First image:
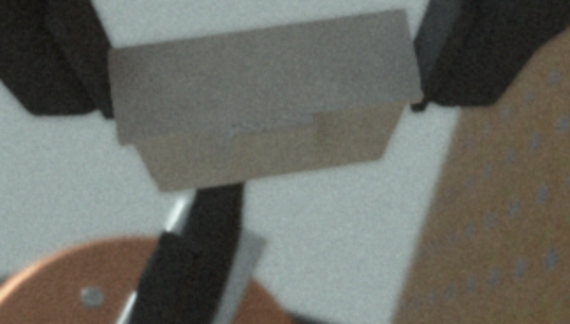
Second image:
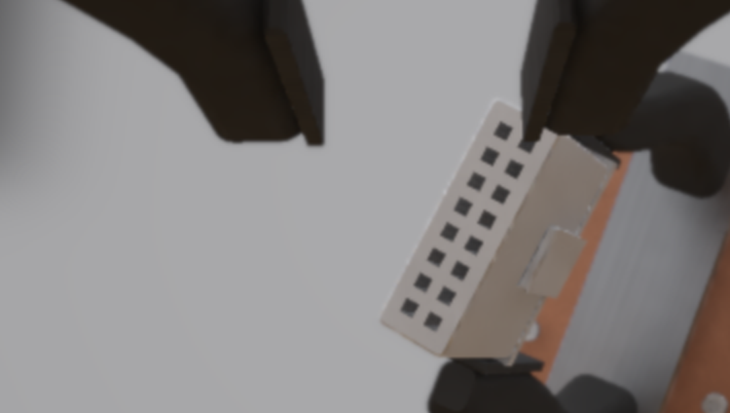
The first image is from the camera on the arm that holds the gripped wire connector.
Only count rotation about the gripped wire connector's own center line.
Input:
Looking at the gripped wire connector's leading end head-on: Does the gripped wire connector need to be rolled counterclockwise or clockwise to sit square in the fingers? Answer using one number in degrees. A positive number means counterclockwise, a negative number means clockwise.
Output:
7
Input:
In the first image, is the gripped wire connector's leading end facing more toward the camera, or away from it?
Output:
away
